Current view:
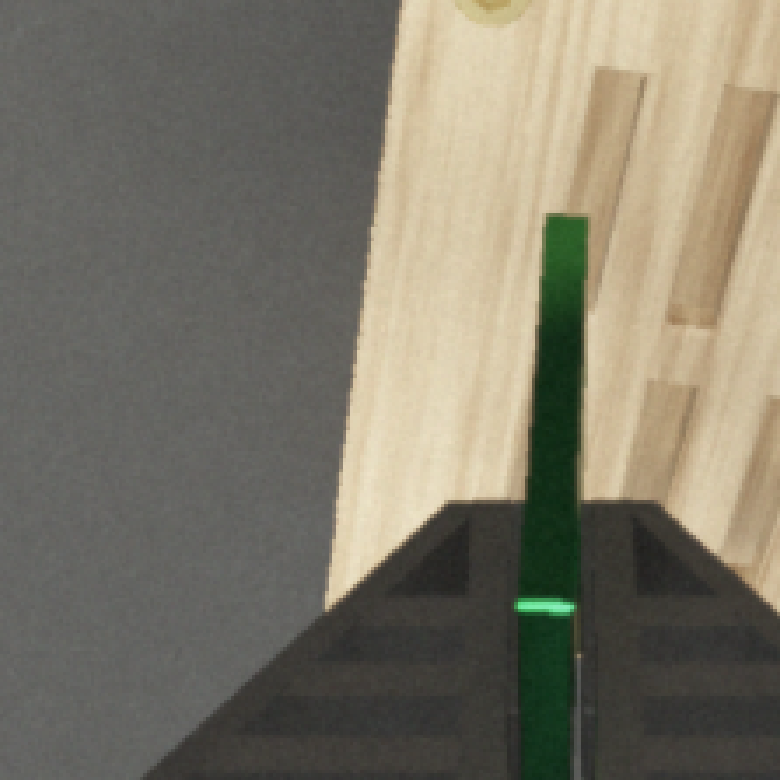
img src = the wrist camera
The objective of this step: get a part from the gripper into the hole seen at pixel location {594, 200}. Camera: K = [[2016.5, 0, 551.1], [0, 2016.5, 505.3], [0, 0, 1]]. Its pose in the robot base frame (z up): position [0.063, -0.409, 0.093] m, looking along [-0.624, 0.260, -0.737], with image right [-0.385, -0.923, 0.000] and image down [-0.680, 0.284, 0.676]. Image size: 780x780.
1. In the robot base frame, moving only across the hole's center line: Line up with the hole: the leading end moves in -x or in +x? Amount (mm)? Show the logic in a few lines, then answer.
Move right ≈ 2.1 mm, along [-0.36, -0.93, 0.00]
Move away from the camera ≈ -2.7 mm, along [-0.93, 0.36, 0.00]
x: 2.1 × -0.36 + -2.7 × -0.93 = 1.8 mm
So: +x, 1.8 mm
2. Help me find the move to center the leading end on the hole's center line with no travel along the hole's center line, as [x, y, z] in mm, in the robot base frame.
[1.7, -3.0, 0.0]
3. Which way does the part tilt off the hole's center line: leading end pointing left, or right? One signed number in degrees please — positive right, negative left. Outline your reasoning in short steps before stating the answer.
Leading end at (565, 335)
30 mm back along its center line: (549, 658)
If it were straight, that would be at (568, 660)
The difference has a component of 19.4 px left
At about 17.68 px/mm, that's 19.4 / 17.68 = 1.1 mm
Its tail end leans asin(1.1 / 30) = 2° that way, so its leading end points right
So: +2
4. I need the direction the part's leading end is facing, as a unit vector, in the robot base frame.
[-0.02, -0.03, -1.00]
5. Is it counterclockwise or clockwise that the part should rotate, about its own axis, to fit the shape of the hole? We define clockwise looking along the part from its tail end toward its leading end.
Clockwise
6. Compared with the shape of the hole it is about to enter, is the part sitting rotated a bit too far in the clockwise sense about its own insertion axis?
No
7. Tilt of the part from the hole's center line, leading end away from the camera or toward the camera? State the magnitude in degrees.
0°
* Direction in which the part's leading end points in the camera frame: [0.04, -0.67, 0.74]
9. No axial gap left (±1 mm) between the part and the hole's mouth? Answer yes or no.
No
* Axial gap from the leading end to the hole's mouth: 12.1 mm
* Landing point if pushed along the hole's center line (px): (565, 232)
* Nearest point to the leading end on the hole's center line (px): (597, 302)
